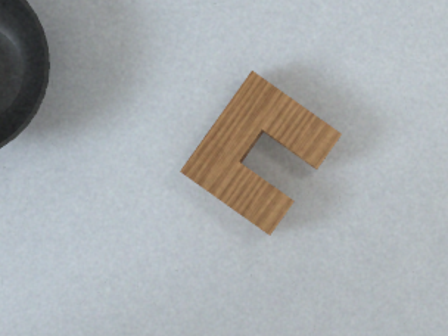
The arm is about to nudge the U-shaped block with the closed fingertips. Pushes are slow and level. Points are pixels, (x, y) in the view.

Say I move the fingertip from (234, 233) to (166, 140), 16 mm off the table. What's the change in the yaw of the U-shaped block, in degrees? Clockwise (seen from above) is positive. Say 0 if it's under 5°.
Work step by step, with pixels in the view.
In the view, it goes mostly up.
The center of mass is at (257, 150).
The push's line passes left of the center of mass.
Pushing up, left of the center of mass, turns it clockwise.
Answer: 15
